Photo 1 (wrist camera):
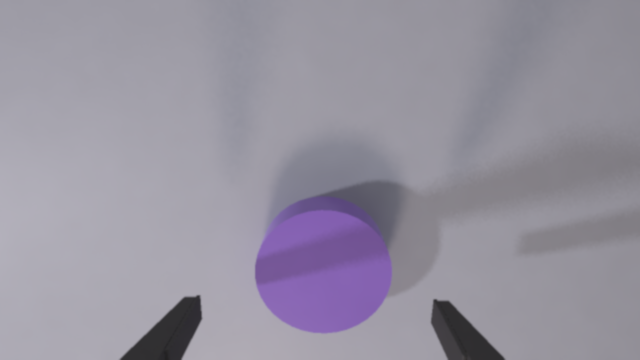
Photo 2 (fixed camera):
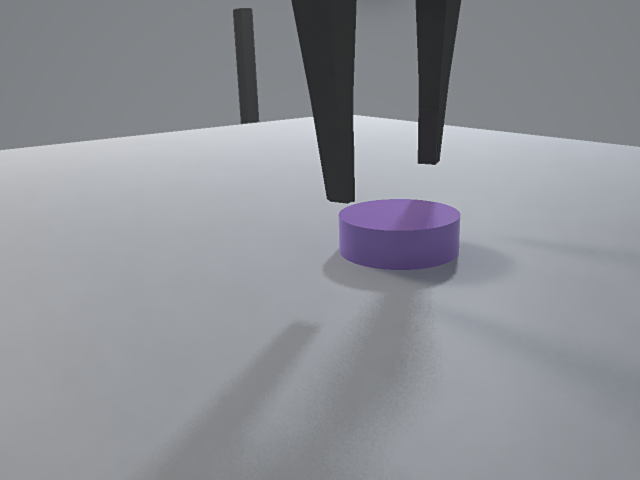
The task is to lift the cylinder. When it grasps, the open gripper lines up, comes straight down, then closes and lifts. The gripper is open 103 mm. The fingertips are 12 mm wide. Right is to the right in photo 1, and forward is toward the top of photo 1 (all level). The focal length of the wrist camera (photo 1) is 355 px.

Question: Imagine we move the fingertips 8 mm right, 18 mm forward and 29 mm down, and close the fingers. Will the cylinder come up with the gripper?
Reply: Yes

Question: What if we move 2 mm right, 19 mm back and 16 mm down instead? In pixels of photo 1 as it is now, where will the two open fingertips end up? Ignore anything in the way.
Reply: (219, 320) and (423, 323)

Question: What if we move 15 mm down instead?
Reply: (211, 287) and (422, 291)
